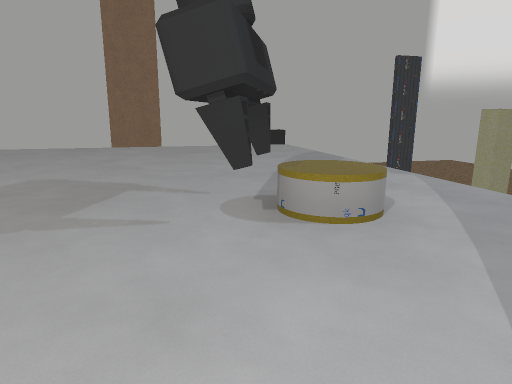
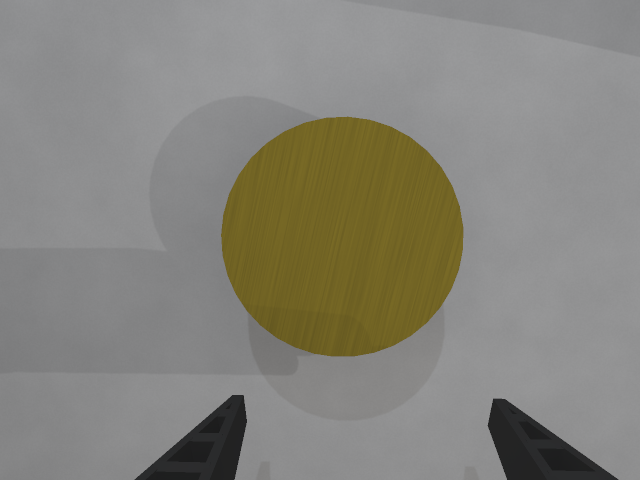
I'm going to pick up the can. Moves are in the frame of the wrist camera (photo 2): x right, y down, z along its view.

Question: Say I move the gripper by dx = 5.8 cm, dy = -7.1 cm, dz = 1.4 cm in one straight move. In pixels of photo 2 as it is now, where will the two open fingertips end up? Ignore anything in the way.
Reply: [396, 215] and [622, 213]

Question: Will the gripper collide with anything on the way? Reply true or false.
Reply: true
